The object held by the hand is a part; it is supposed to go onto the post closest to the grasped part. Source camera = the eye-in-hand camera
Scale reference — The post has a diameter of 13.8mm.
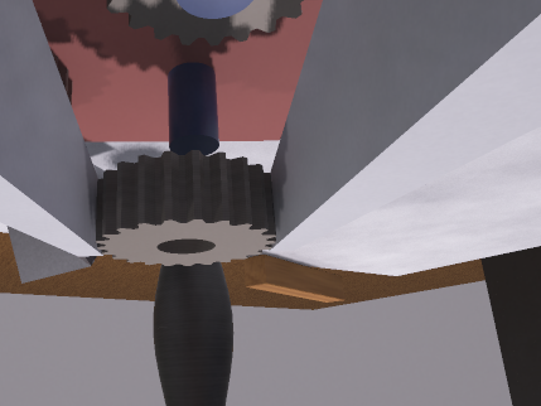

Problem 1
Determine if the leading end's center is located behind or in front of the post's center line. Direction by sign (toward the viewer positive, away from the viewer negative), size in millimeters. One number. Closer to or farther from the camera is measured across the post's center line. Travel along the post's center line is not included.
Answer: +3
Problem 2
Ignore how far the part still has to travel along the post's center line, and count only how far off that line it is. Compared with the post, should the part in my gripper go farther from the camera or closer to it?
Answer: It should go farther from the camera.
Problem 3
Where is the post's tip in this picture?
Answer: (194, 146)
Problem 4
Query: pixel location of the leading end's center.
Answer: (184, 188)
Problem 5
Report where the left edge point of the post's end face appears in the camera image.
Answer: (169, 147)
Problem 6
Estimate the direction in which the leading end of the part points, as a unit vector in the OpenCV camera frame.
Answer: [-0.02, -0.95, 0.30]
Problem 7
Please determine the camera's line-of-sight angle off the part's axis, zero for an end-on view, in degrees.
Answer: 69°
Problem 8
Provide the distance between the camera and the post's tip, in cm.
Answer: 13.4 cm
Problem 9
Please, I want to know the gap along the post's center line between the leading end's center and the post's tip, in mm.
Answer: 13 mm
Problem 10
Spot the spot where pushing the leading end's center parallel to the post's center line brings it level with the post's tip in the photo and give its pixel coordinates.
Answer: (182, 141)
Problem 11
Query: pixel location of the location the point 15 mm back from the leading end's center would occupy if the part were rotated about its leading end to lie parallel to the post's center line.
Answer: (186, 244)
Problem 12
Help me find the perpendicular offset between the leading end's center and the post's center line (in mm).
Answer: 4 mm
